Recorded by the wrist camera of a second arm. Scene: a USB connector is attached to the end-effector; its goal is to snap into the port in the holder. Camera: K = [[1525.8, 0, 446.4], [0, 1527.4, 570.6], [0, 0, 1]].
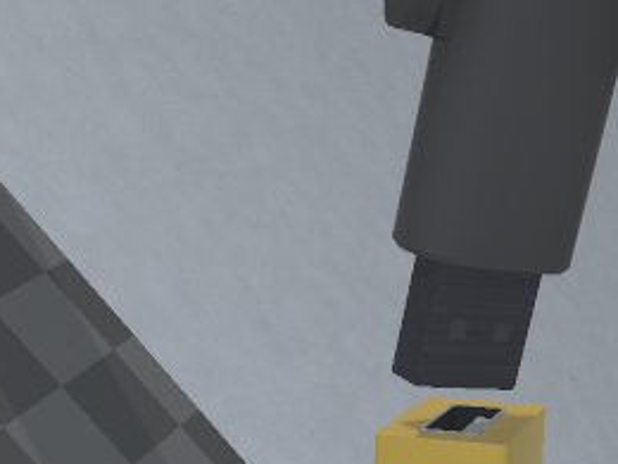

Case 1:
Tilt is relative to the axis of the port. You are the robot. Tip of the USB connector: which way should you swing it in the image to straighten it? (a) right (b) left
a

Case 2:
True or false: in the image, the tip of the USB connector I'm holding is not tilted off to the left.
False

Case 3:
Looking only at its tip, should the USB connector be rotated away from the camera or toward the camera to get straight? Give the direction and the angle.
Toward the camera, 4°

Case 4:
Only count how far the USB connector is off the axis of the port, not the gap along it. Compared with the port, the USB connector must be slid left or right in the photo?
Right

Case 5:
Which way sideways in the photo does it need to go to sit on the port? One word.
right
